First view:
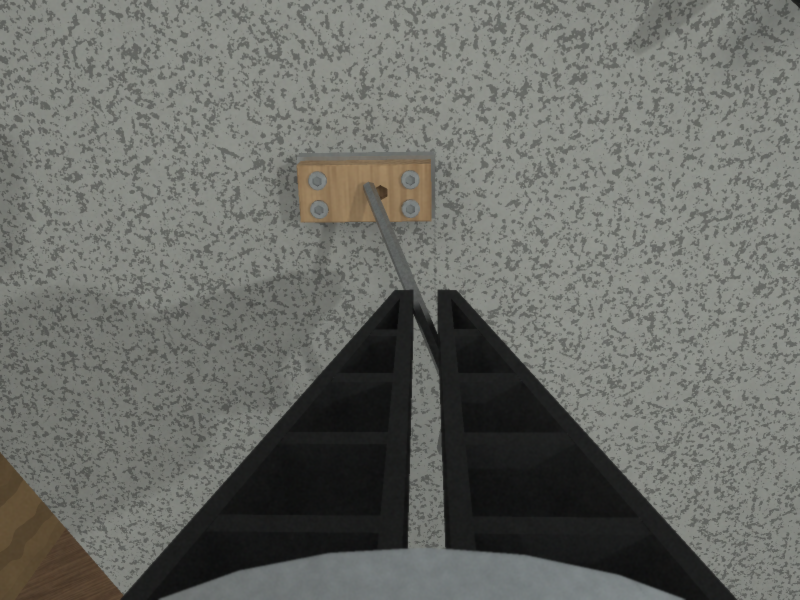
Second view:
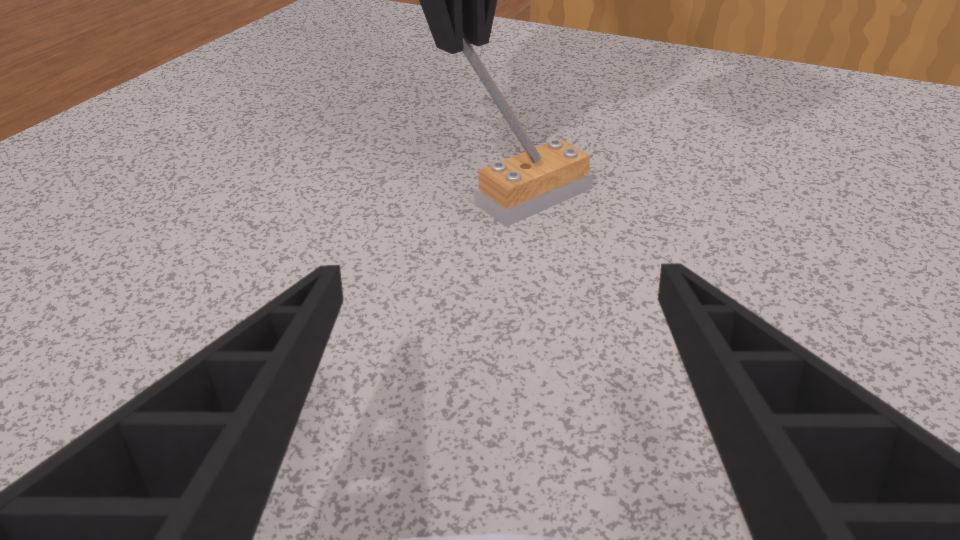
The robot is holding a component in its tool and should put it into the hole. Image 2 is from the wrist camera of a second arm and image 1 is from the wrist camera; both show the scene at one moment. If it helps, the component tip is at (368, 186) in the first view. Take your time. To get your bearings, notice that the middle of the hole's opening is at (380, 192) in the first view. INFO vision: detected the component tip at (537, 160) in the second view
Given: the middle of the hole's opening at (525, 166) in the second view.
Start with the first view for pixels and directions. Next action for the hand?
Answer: Tilt the component's rear end 18.7° to the left and 27.4° toward the top of the picture, pivoting on its tip. Move the component 3.1 mm to the right and 2.2 mm toward the bottom of the picture. Then guide it straight in.
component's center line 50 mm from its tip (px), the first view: (429, 333)
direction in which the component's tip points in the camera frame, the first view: [-0.29, -0.74, 0.61]
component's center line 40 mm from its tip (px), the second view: (470, 54)
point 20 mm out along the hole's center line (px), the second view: (527, 110)
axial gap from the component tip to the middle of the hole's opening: 2.1 mm
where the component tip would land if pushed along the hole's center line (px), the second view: (537, 166)
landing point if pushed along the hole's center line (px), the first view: (368, 184)
